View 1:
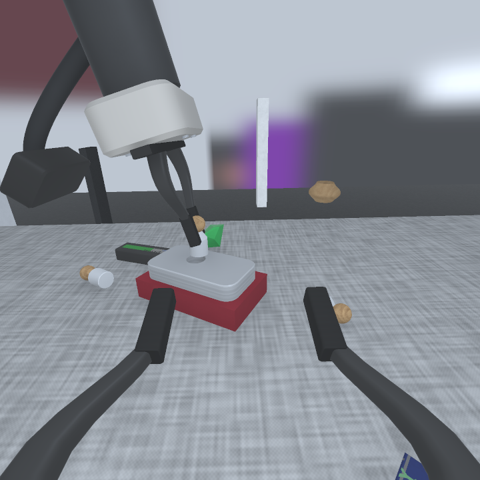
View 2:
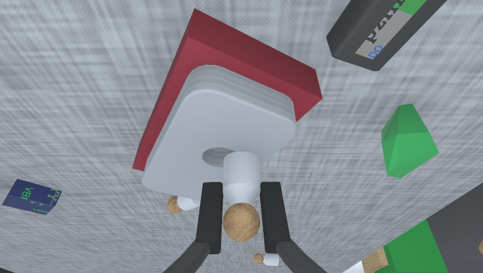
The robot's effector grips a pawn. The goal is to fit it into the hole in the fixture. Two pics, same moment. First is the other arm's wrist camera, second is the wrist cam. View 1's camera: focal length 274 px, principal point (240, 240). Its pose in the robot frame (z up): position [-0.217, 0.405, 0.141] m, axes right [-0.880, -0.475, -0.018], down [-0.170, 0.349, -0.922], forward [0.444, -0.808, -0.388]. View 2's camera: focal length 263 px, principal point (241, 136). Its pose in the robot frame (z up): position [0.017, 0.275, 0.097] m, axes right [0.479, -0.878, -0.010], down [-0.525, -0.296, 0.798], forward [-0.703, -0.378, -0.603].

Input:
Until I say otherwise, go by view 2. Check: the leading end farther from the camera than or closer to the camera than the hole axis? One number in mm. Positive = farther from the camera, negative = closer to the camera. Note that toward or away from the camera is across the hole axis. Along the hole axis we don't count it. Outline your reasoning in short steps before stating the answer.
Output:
View 2: leading end at (241, 160), hole at (220, 157)
View 1: leading end at (199, 253), hole at (196, 258)
Let g be the gap along the axis, d the offset away from view 2's camera, and s the offset to the right in view 2
s ≈ 9.7 mm
In view 2 it looks 0.5 mm out along the axis: 0.85 g + 0.53 d - 0.03 s = 0.5
In view 1 it looks 3.3 mm across the axis (right is positive): 0.97 d + 0.23 s = 3.3
Solving: g = 0.2 mm, d = 1.1 mm
=> 1.1
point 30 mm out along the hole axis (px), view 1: (193, 226)
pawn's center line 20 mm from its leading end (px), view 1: (197, 233)
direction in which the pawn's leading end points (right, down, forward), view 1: [0.02, 0.93, 0.38]
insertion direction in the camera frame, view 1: [0.02, 0.92, 0.39]
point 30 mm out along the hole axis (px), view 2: (216, 222)
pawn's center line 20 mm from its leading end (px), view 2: (241, 201)
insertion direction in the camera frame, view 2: [0.01, -0.80, 0.60]
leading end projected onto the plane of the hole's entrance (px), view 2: (241, 159)
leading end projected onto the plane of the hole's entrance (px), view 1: (199, 254)

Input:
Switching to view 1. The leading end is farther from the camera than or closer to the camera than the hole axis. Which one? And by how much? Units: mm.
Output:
9.2 mm farther

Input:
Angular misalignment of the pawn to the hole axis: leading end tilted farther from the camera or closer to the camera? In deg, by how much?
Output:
1° closer
